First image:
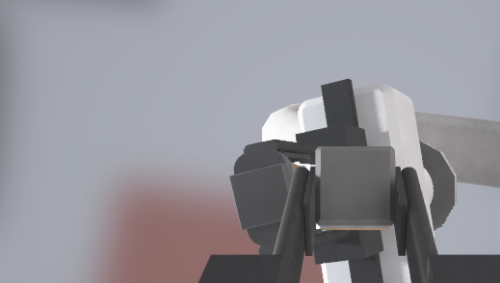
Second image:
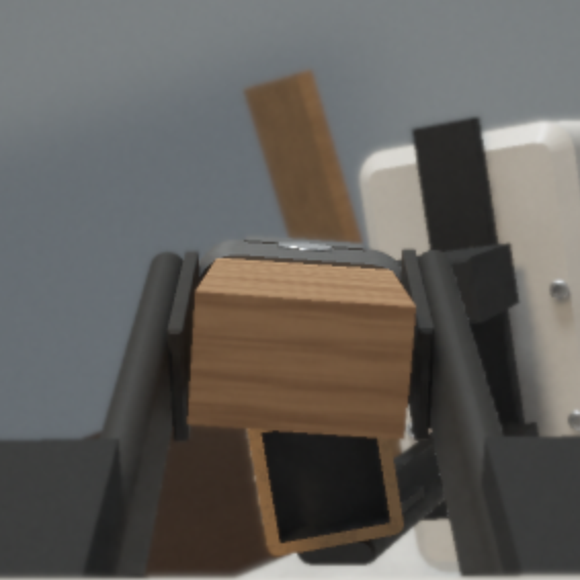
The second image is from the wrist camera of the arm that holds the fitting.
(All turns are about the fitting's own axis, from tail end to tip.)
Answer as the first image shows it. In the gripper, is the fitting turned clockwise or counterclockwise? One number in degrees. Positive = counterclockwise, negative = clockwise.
4
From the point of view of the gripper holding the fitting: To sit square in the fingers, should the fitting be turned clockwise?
No
